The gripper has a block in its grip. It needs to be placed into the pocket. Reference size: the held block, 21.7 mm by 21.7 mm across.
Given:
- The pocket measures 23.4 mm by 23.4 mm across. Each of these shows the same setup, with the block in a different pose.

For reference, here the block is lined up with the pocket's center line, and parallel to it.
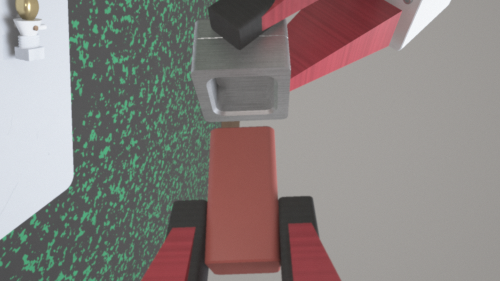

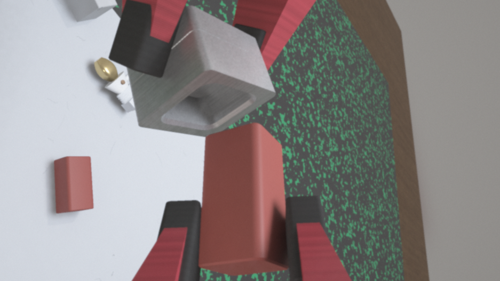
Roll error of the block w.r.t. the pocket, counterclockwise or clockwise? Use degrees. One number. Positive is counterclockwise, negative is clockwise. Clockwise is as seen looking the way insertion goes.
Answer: -14
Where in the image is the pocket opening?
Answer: [209, 109]

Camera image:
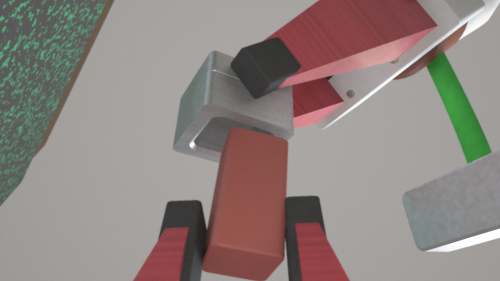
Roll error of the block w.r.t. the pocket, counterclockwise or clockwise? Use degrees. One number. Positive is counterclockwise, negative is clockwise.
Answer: +14
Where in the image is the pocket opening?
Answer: [231, 141]

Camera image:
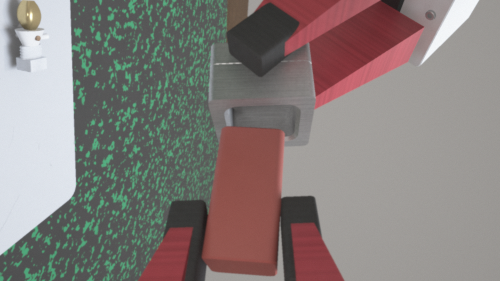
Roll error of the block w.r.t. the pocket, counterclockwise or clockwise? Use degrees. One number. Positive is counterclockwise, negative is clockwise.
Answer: 0
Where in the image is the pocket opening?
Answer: [263, 125]

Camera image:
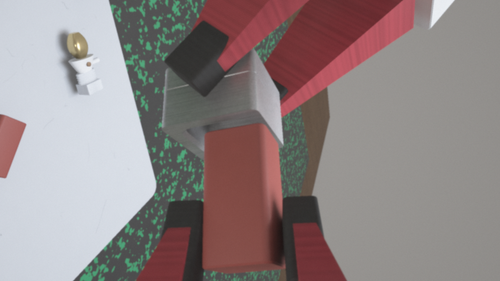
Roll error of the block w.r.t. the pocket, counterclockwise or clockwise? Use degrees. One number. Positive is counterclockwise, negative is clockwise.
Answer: -2
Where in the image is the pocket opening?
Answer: [226, 138]

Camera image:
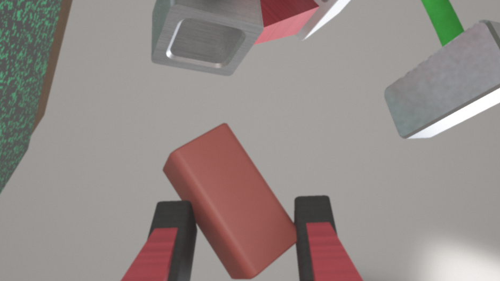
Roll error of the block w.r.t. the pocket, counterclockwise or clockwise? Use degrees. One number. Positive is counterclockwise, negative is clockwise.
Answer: +8
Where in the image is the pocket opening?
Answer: [205, 45]
